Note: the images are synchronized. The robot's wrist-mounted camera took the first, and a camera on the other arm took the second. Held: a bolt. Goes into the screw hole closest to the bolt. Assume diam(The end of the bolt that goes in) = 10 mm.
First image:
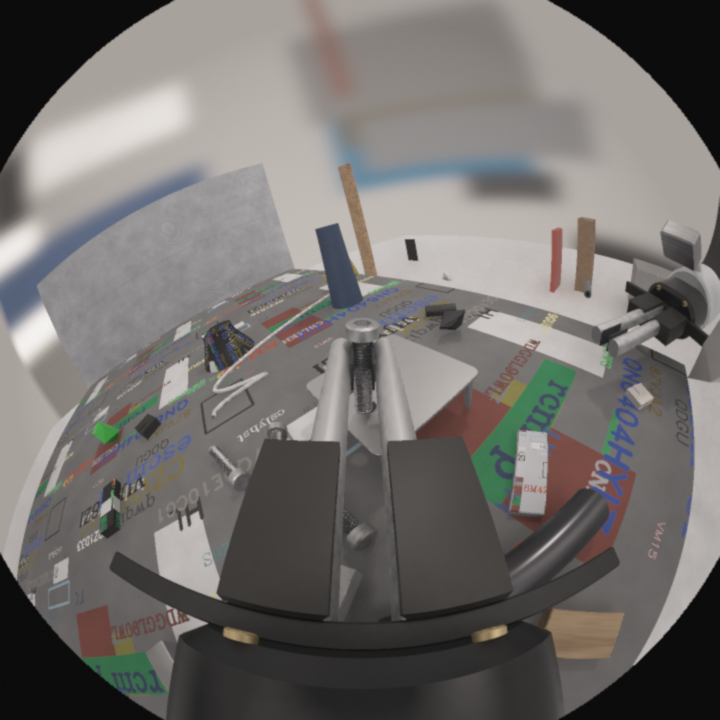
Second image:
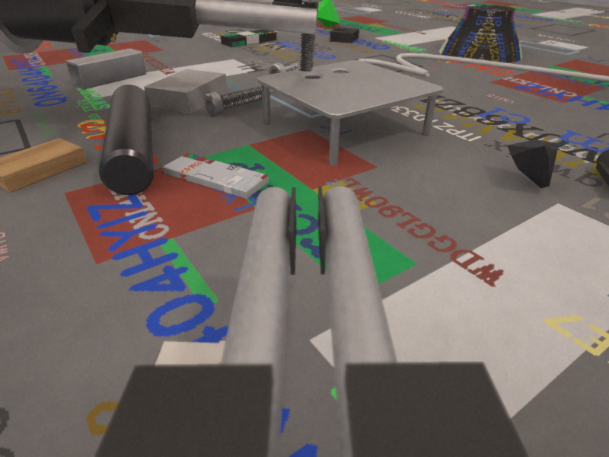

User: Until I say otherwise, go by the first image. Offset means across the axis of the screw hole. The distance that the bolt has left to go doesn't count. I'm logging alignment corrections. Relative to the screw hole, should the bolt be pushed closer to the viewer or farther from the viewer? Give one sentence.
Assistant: It should be pushed farther from the viewer.
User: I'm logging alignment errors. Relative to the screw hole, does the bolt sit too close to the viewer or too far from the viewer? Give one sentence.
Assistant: It sits too close to the viewer.
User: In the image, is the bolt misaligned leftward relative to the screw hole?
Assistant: Yes
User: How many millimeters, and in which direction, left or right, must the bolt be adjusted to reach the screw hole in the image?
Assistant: 2.4 mm, right
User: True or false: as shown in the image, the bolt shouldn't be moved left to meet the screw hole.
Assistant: True
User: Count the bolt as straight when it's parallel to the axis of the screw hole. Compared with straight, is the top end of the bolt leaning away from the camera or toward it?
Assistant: Away
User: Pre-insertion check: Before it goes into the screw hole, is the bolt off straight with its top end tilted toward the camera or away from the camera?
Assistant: Its top end is tilted 2° away from the camera.
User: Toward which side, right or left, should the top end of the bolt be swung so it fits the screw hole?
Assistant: left
